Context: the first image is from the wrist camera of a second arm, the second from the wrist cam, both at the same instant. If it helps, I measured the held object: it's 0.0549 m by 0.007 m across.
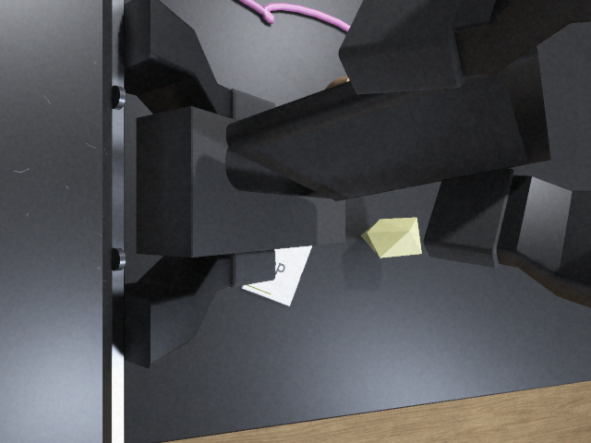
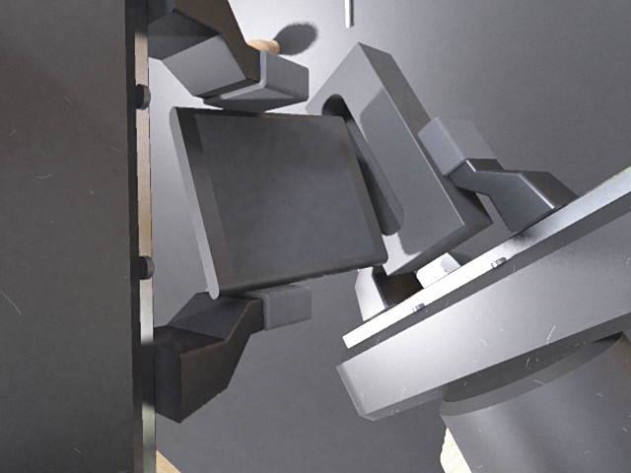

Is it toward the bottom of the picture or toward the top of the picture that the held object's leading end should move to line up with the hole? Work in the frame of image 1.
down
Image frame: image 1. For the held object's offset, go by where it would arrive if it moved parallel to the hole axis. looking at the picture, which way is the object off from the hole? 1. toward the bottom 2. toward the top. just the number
2
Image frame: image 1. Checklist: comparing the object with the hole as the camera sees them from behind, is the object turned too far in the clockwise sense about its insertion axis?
Yes
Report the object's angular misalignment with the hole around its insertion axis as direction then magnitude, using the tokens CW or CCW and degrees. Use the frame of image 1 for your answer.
CW 10
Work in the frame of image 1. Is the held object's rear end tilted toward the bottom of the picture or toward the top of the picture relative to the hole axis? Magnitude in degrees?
up, 8°
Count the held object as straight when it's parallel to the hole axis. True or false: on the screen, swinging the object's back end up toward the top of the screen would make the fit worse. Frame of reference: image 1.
True
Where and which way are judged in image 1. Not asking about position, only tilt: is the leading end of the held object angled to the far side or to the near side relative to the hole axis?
near side
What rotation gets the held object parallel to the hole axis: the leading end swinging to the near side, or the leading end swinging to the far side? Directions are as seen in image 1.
far side
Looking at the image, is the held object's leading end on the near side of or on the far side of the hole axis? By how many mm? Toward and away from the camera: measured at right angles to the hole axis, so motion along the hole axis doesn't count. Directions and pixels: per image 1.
near side, 12.6 mm
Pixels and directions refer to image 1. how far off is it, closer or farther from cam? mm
closer, 12.6 mm
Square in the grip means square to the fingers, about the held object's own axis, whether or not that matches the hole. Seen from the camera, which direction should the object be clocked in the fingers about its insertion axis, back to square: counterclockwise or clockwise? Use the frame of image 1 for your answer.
clockwise
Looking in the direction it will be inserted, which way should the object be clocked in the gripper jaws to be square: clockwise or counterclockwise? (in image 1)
Clockwise
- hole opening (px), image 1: (293, 174)
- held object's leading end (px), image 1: (293, 169)
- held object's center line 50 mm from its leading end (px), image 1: (491, 118)
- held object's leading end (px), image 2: (359, 188)
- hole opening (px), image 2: (359, 161)
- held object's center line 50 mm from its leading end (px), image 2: (225, 197)
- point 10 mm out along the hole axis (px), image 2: (340, 159)
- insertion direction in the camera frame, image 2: [0.72, -0.05, 0.69]
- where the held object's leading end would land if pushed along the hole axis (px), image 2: (374, 189)
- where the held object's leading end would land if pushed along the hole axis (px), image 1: (268, 171)
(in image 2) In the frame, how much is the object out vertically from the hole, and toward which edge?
9.6 mm, toward the bottom edge
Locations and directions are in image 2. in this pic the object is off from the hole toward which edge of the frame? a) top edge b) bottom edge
b
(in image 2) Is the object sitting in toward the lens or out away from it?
in
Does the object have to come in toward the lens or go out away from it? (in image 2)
out
